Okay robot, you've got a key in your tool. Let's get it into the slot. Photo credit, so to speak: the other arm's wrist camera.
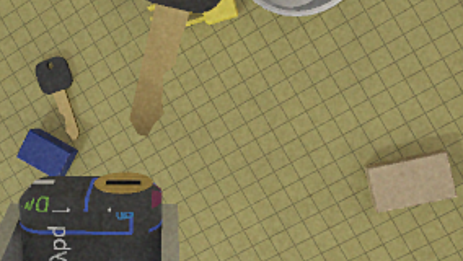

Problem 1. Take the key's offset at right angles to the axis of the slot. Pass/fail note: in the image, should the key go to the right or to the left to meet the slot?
To the left

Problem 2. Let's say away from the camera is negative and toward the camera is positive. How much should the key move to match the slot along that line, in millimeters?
+3.2 mm

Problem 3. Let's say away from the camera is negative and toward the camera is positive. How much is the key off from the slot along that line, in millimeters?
-3.2 mm

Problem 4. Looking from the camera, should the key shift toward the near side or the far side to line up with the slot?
Near side

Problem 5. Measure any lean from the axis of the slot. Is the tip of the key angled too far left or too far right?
Too far left

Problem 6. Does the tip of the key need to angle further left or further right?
Further right

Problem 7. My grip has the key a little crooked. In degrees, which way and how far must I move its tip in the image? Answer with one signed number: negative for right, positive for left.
-13°
